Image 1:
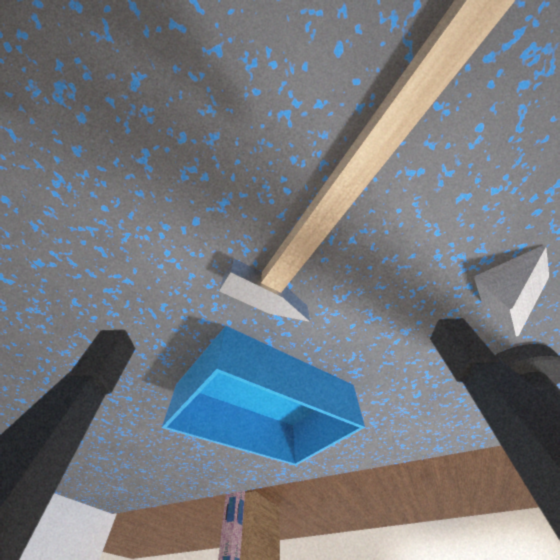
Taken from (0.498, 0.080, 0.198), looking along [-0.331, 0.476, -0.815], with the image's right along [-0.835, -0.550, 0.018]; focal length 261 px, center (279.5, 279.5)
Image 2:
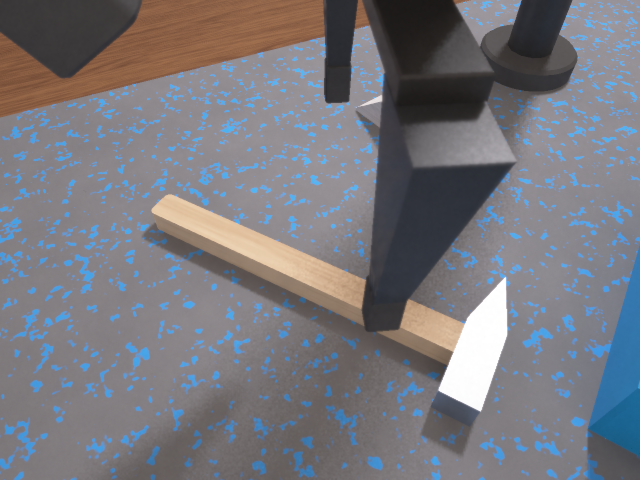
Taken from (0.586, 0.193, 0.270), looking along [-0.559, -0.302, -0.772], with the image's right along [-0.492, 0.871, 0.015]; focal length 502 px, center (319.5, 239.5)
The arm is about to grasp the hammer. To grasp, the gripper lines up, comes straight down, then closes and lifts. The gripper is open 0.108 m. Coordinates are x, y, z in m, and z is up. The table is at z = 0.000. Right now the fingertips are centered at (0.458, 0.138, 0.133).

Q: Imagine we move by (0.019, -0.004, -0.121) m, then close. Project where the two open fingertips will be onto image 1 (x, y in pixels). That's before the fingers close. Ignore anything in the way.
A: (182, 195) and (335, 190)

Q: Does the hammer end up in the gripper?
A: No
